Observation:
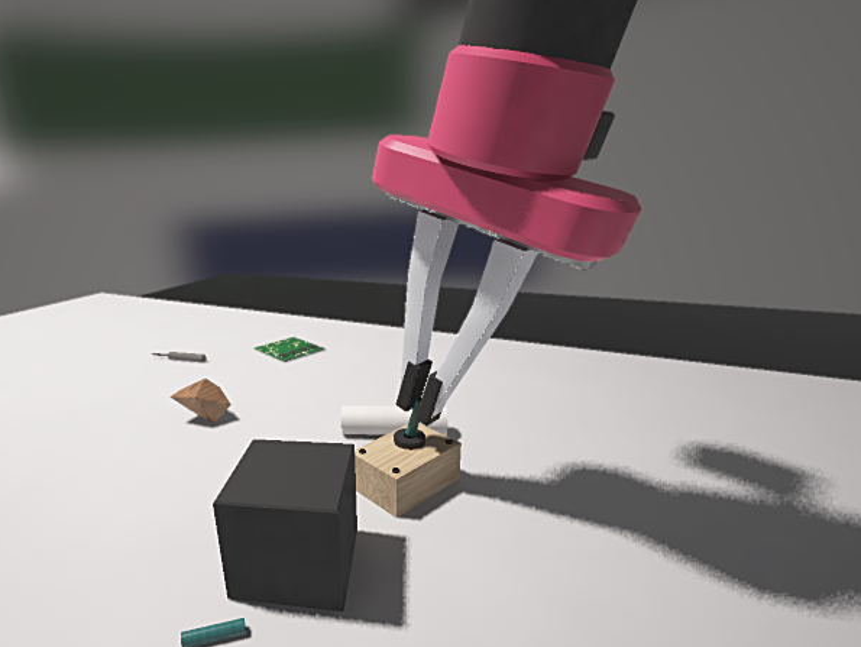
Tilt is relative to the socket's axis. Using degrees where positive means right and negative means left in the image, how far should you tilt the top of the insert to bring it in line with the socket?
-13°
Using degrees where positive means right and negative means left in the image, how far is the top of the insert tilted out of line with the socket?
13°
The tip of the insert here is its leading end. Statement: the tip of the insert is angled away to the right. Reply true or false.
false
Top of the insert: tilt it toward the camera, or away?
Away
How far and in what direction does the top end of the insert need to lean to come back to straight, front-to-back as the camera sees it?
10° away from the camera
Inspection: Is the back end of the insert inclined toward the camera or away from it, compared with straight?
The back end is inclined 10° toward the camera.
